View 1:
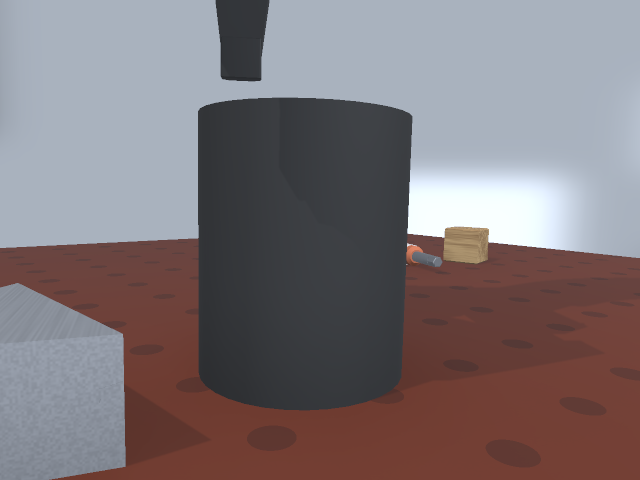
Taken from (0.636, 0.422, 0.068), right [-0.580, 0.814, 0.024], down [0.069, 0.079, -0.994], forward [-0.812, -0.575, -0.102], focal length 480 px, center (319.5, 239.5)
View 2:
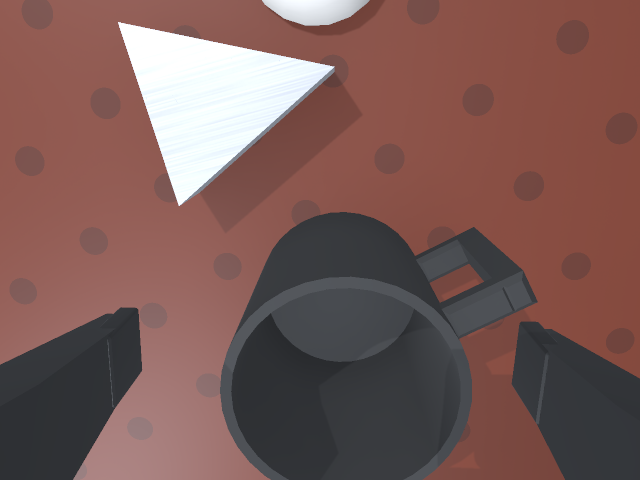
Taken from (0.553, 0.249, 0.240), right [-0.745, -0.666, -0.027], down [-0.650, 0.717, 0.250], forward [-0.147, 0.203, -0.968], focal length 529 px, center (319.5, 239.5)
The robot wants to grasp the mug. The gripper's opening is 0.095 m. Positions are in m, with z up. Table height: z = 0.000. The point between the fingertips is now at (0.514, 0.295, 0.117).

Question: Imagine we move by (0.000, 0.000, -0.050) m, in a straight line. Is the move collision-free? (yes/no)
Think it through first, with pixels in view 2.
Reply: Path of the gripper's tip: (326, 346) to (328, 282)
Height above the table: 0.117 m to 0.067 m
After 0.035 m, a finger hits the mug at (477, 326).
Answer: no

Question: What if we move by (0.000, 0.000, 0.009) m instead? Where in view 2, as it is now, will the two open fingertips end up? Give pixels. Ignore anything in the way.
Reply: (128, 355) and (527, 370)

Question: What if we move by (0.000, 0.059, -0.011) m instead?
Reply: (36, 457) and (354, 470)

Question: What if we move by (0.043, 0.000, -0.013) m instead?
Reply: (28, 218) and (385, 229)

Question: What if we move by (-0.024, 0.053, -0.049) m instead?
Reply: (154, 420) and (409, 430)

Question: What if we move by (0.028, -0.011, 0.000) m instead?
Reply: (74, 236) and (466, 249)

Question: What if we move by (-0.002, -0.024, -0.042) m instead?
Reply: (237, 235) and (531, 245)

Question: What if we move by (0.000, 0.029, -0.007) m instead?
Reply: (87, 399) and (429, 412)
